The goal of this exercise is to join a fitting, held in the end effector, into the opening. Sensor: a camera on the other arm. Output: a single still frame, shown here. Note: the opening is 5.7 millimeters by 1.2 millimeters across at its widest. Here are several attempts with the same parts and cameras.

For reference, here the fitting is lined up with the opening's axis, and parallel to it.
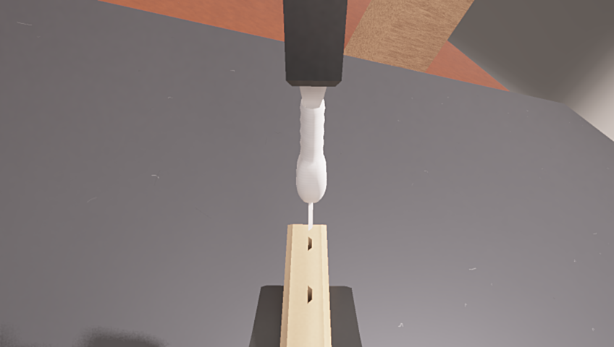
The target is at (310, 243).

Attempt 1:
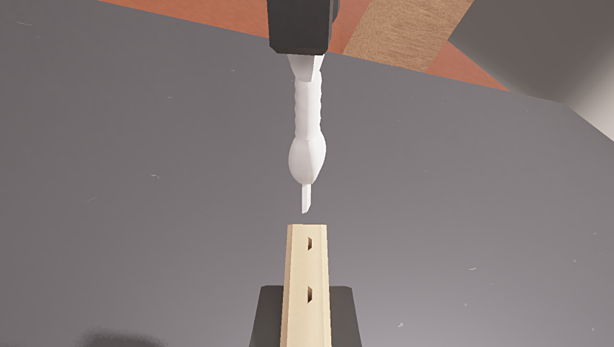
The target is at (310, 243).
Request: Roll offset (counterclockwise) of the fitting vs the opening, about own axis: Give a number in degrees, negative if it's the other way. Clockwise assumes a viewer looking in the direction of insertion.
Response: -16

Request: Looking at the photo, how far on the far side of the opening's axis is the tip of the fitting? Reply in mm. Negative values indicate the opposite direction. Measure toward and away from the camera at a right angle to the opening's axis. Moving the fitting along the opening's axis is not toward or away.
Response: -0.7
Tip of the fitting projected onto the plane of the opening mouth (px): (306, 245)

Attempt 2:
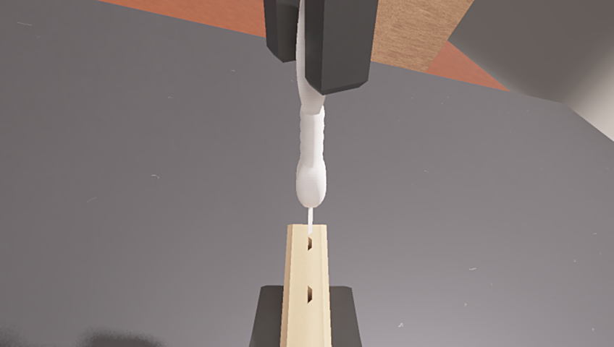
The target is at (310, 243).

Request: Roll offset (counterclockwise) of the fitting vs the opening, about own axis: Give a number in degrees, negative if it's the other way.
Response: 0

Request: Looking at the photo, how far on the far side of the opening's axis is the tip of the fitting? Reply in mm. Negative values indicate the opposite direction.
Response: 0.0
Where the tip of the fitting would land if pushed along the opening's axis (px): (309, 243)

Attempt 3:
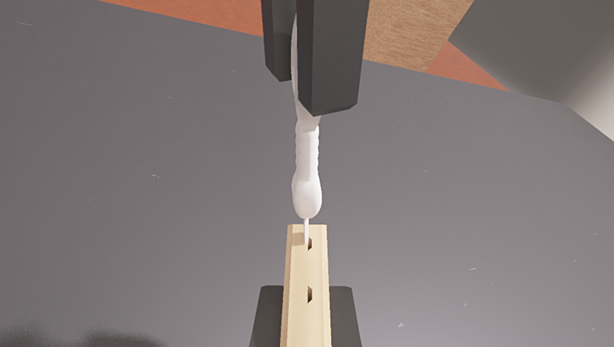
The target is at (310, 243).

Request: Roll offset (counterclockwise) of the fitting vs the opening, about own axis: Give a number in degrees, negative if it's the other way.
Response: 5

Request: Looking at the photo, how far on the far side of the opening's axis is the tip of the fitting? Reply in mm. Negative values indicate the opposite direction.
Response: 2.1
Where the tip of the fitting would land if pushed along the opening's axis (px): (306, 238)

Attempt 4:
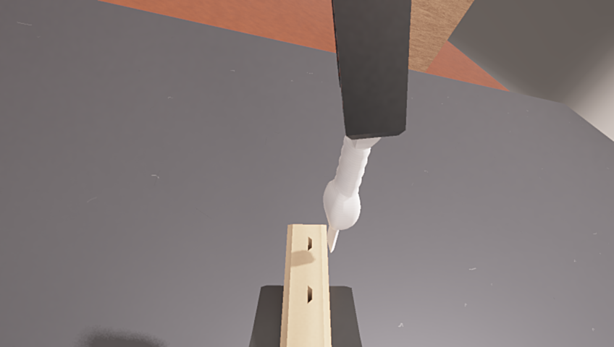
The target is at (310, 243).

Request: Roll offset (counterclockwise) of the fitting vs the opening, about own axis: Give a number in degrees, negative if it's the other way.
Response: 13

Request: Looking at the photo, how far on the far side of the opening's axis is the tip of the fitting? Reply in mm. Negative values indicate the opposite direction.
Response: -3.3
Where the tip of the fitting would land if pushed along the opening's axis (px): (329, 253)

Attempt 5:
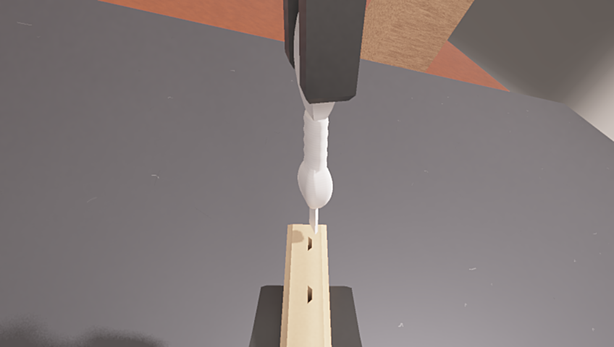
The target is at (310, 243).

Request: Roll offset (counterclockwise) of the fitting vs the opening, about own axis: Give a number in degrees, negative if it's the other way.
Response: 19

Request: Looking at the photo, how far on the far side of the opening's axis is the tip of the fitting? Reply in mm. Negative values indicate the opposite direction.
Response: 3.8
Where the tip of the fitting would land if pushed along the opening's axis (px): (313, 233)

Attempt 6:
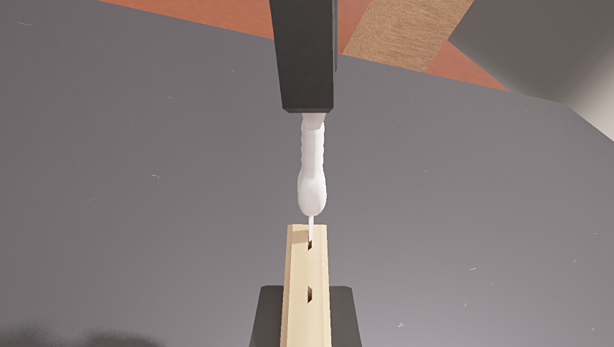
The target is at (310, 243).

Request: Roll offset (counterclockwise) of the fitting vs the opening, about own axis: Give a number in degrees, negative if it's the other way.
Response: 2

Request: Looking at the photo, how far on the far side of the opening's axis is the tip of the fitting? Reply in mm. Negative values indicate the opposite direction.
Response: 3.1
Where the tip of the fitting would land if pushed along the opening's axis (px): (310, 235)

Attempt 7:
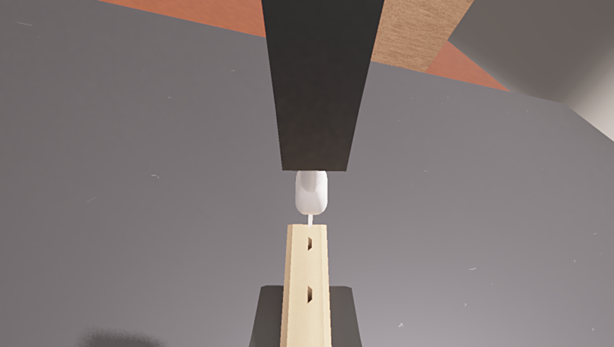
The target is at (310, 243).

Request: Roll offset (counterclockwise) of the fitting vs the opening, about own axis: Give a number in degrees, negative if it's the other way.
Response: 0

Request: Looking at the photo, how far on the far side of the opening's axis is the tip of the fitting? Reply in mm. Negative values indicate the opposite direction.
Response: -0.1
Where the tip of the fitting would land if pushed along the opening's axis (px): (309, 243)
